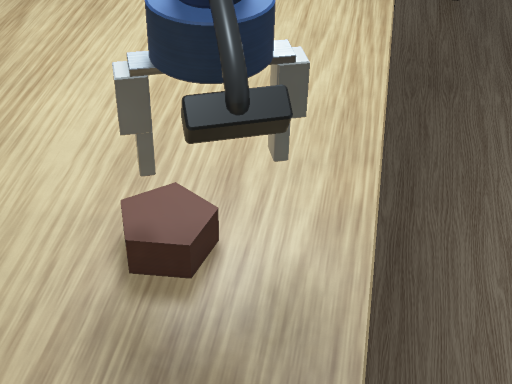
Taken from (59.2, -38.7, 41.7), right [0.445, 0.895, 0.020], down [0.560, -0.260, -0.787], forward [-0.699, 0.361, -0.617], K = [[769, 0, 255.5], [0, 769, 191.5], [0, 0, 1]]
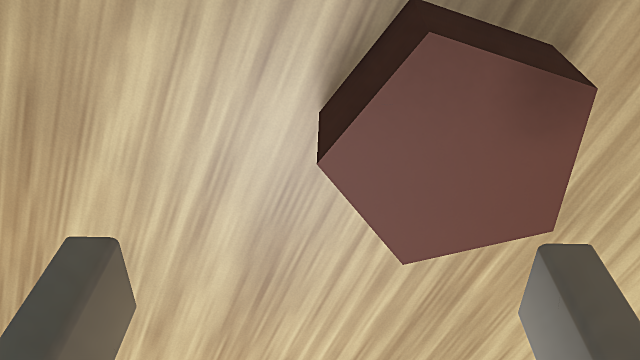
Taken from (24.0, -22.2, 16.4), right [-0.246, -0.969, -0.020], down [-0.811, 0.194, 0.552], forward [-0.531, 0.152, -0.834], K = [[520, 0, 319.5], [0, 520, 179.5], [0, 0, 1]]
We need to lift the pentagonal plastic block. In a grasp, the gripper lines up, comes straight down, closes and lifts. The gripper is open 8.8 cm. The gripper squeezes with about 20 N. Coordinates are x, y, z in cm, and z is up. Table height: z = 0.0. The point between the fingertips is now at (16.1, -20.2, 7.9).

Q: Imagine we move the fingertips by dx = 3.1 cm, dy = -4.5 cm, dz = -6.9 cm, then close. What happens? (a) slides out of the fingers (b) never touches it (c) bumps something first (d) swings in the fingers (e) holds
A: a

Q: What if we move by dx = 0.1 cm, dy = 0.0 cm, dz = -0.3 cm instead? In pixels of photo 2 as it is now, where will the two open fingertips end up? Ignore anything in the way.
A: (131, 259) and (521, 265)

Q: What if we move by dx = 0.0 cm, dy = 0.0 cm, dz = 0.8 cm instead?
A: (117, 299) and (537, 305)
